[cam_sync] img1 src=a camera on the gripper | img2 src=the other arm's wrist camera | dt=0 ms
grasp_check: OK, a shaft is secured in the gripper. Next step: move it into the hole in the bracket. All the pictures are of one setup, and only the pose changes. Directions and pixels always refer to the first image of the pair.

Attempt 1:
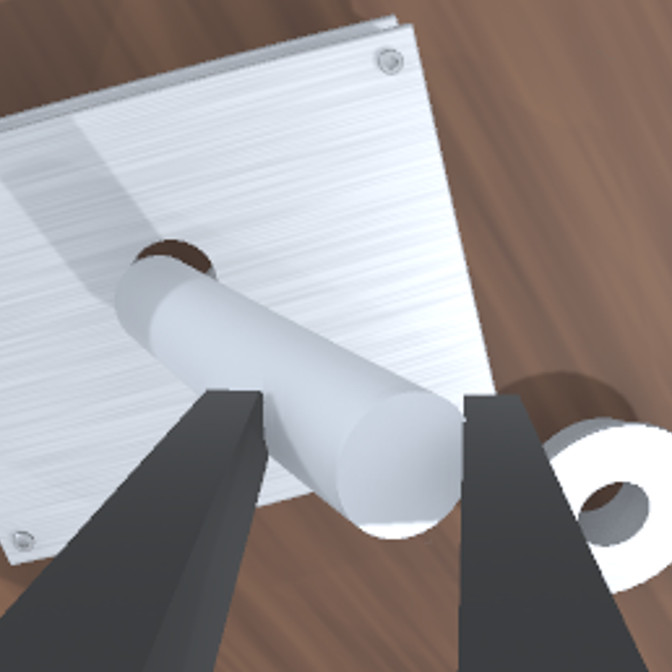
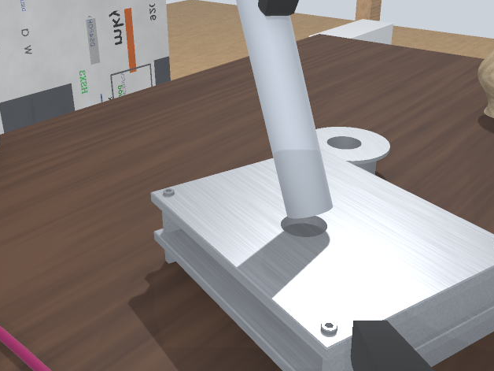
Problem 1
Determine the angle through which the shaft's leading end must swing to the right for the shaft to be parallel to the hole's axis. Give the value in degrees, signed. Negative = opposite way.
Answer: 18
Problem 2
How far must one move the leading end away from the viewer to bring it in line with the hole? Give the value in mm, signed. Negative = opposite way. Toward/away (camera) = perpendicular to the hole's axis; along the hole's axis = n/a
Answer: -1.3
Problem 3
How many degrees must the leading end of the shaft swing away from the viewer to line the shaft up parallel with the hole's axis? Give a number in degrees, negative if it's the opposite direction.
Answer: -11
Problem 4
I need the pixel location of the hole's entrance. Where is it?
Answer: (172, 282)
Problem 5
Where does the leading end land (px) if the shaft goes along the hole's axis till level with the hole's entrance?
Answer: (160, 287)

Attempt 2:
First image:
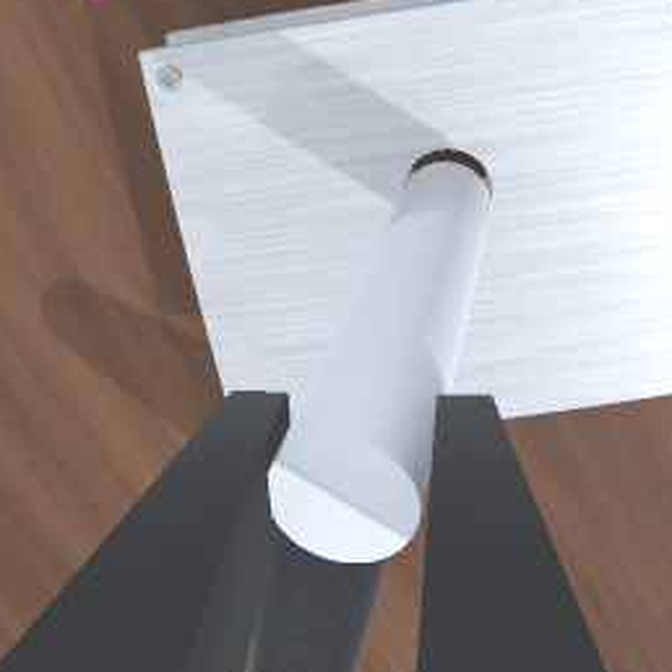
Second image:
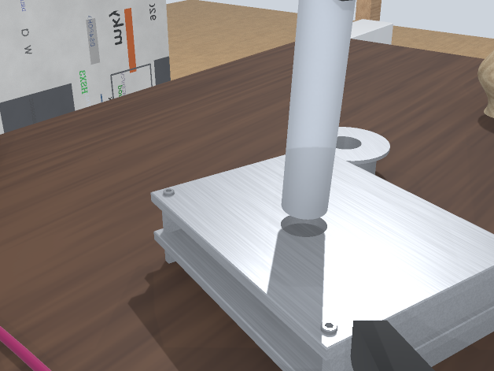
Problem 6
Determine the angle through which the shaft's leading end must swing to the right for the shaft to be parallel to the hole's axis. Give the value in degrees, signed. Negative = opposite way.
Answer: -6
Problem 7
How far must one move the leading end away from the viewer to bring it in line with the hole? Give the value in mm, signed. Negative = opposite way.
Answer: 0.1
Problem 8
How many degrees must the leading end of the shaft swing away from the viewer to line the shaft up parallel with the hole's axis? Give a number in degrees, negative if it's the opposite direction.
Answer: 1
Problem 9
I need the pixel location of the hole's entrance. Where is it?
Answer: (447, 191)
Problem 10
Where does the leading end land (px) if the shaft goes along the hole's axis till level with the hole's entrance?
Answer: (447, 190)

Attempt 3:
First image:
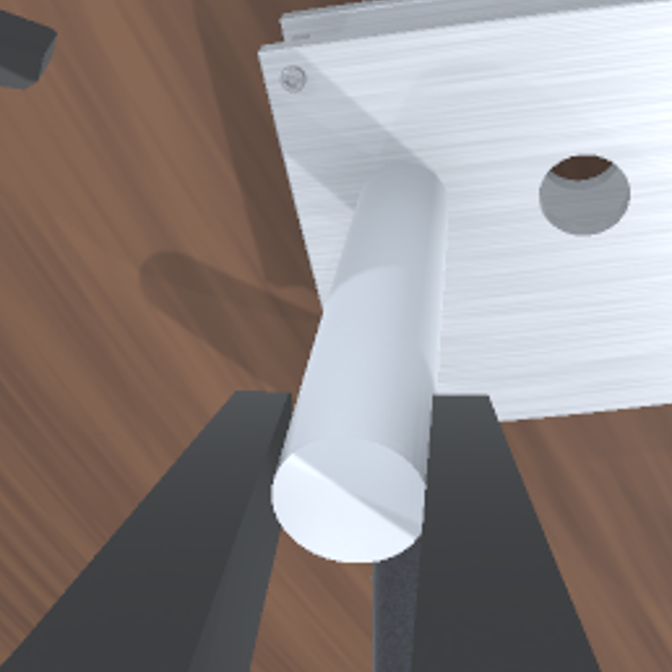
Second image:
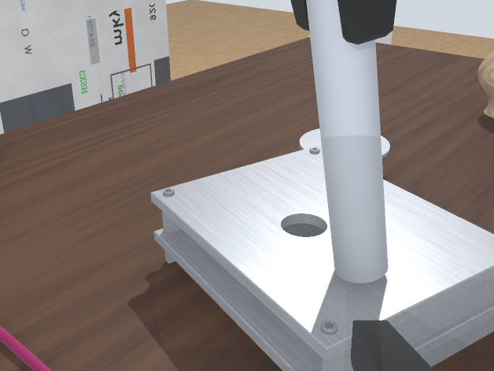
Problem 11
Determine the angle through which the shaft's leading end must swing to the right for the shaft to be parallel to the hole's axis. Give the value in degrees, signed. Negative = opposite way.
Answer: 2
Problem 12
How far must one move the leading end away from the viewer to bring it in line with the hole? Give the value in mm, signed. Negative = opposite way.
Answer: -2.6
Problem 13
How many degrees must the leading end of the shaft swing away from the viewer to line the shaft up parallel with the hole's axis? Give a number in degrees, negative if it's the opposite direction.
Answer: -9
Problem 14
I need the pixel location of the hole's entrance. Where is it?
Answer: (584, 196)
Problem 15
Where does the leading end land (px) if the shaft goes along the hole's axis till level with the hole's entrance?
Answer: (404, 199)

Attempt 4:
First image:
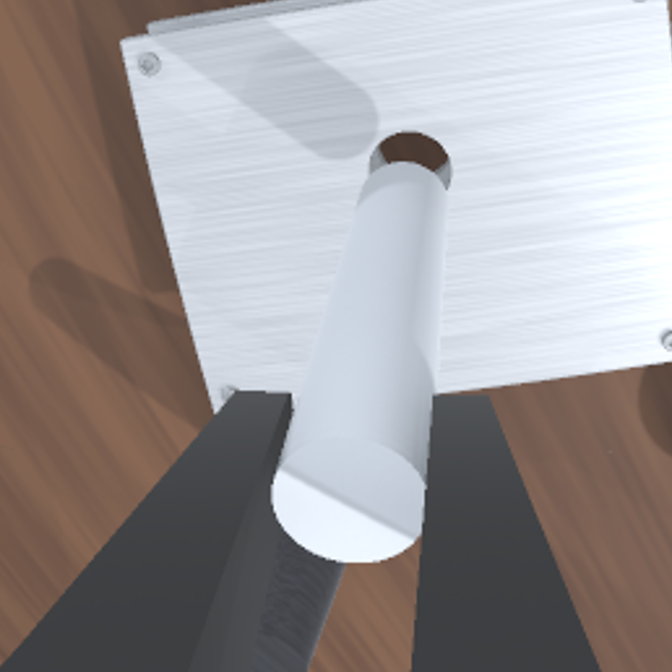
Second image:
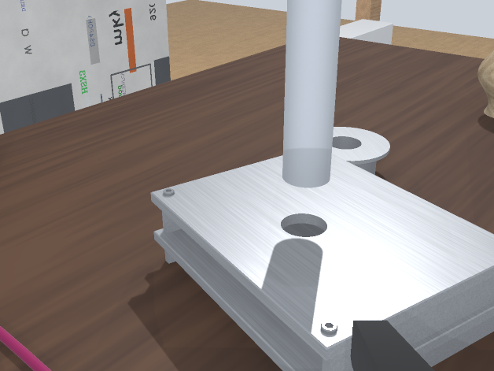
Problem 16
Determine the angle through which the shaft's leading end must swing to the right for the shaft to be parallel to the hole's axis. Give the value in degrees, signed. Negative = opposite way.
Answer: 0
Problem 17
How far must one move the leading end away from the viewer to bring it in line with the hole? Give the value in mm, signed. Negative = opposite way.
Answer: 0.0
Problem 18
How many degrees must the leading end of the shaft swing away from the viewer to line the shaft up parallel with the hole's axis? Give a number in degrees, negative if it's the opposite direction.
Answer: 0
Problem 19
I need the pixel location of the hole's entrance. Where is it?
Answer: (409, 171)
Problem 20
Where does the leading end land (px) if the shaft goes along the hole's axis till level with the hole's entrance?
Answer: (409, 171)

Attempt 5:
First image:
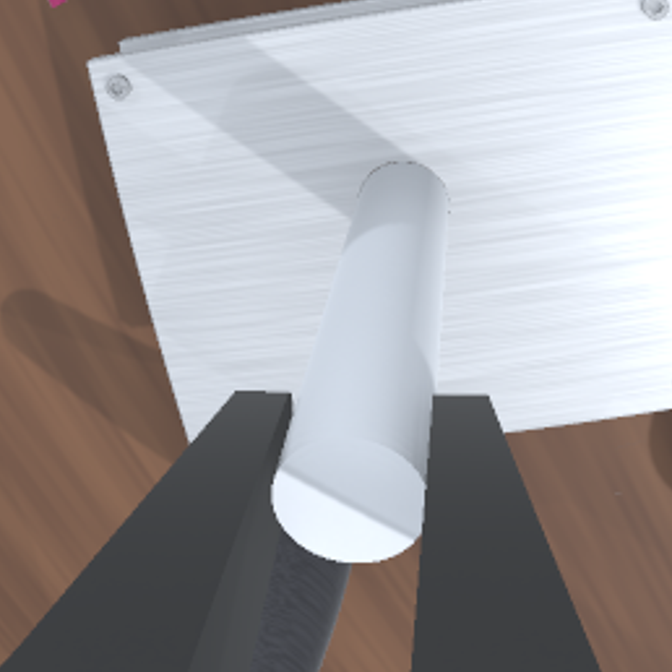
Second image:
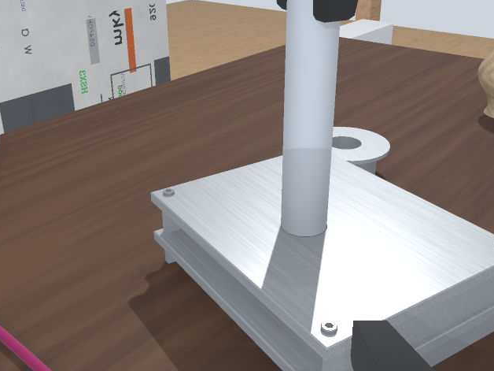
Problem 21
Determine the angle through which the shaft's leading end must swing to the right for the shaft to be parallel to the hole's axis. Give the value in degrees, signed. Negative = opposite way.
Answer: 0
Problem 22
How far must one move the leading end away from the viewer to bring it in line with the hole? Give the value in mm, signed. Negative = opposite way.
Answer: 0.1
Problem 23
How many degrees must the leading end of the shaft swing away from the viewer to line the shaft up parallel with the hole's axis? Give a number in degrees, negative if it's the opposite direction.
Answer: 0
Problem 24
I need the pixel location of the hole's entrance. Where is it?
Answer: (403, 204)
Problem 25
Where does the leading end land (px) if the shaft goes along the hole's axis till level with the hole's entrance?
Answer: (403, 204)

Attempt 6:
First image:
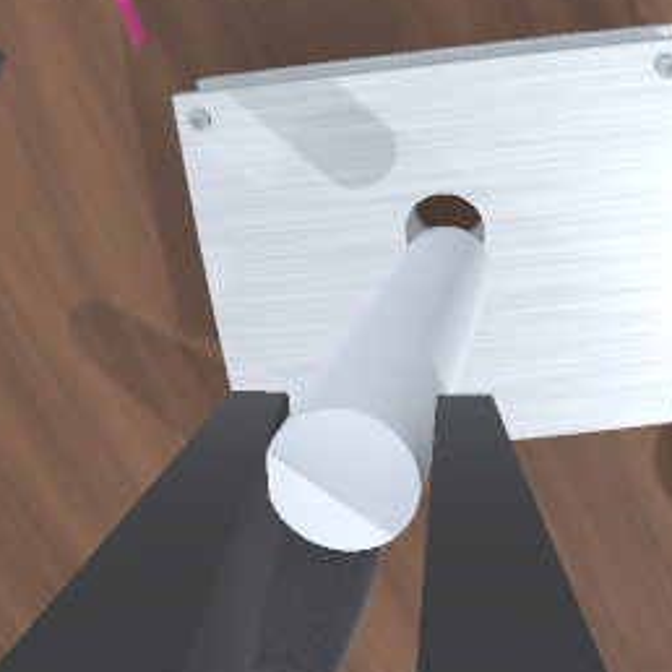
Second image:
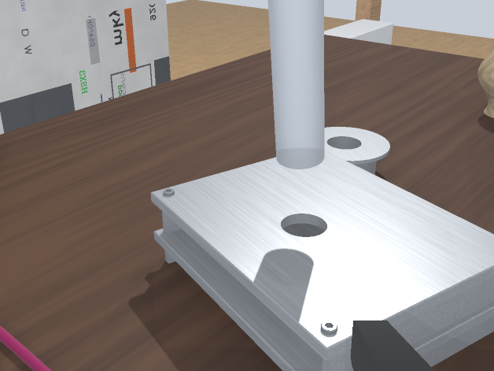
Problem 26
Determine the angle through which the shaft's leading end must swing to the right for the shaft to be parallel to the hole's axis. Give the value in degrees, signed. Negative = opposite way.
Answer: -5
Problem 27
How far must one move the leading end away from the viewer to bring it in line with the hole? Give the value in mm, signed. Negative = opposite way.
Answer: 1.8
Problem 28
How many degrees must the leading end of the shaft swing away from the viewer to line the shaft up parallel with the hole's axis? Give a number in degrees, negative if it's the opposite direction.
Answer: -6
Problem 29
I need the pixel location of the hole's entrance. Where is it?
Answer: (444, 232)
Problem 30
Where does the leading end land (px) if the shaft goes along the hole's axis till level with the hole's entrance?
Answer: (453, 224)
